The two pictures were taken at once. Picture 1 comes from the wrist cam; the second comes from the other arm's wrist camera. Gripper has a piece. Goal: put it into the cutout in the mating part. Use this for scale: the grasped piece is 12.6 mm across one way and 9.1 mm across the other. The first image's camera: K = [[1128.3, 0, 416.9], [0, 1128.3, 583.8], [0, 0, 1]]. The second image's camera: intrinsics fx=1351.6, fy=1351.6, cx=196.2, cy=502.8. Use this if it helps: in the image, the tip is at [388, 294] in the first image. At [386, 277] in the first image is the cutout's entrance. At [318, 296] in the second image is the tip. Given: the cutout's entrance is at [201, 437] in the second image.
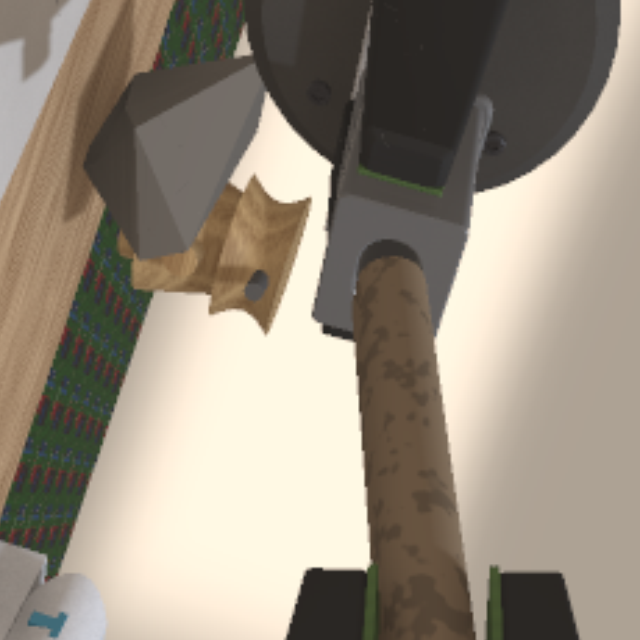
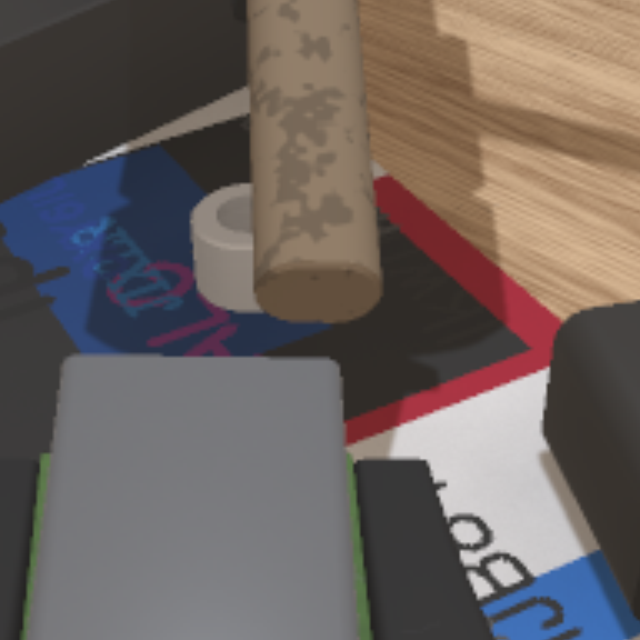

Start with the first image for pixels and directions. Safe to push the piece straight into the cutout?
No. Tilt the piece's tail end 10.9° left, pivoting on its tip. Turn it 2.2° clockwise, as seen from its tail end. Move the piece 1 mm left and 11 mm away from the camera. Then push it straight in.

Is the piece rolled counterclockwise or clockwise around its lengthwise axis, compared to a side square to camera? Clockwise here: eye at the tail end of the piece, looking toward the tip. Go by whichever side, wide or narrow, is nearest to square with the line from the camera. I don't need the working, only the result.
clockwise

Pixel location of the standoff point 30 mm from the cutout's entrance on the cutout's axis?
[361, 406]

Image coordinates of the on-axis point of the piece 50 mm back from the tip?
[420, 596]

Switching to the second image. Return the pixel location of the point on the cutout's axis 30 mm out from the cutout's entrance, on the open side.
[207, 230]

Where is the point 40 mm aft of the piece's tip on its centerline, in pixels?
[303, 20]

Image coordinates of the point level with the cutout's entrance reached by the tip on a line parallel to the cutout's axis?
[326, 439]

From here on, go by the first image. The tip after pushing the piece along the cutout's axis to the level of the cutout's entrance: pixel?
[403, 214]

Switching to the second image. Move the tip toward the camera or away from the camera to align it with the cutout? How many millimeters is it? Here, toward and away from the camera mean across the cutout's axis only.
toward, 1 mm
